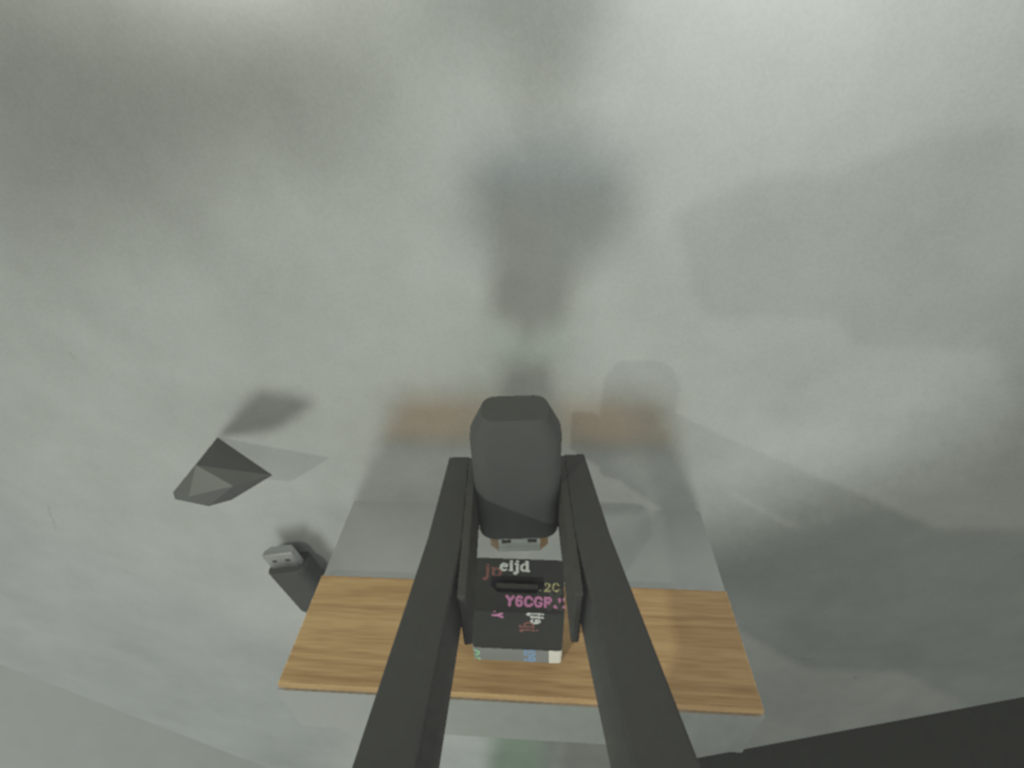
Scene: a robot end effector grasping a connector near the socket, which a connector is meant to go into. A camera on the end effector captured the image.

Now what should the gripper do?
Swing the connector's back end 2° away from the camera, pivoting on its tip. Turn it 4° clockwise, as seen from its back end. Move the connector 1.0 mm left. Then push it straight in.
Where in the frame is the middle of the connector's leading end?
(519, 543)
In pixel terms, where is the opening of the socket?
(516, 584)
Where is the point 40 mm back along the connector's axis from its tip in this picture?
(515, 423)
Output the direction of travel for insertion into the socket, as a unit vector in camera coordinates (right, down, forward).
[0.03, 0.82, 0.58]
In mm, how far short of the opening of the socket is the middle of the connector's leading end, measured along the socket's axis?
17.6 mm
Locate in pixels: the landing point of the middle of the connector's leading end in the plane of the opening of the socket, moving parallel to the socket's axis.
(520, 584)
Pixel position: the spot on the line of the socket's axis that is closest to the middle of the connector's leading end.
(515, 543)
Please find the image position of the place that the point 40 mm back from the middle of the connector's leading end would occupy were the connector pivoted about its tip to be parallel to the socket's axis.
(515, 418)
